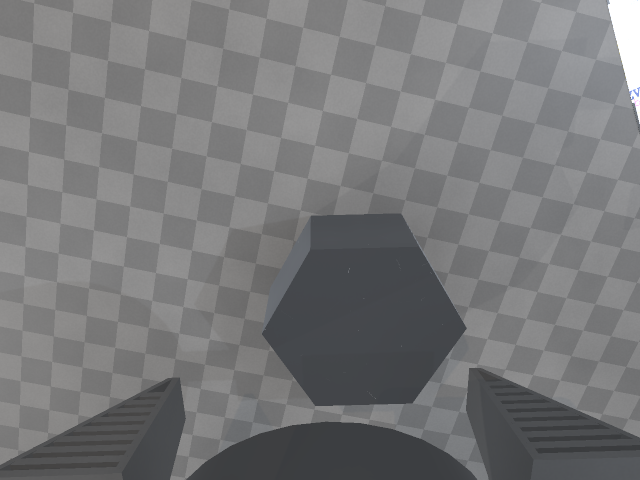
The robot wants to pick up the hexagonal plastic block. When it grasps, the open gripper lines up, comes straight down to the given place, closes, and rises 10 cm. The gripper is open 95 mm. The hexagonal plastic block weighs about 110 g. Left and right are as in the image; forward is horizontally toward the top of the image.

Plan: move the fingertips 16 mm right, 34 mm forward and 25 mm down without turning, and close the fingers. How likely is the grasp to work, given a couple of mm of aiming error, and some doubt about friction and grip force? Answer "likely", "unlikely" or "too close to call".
too close to call

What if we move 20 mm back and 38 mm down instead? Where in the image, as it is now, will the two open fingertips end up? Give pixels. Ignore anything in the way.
(210, 381) and (437, 373)

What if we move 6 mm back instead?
(184, 413) and (465, 404)

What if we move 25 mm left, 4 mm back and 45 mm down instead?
(149, 339) and (376, 331)

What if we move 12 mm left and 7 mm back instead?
(147, 415) and (428, 406)

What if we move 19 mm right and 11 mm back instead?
(241, 425) and (519, 416)

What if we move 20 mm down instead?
(195, 363) and (452, 355)
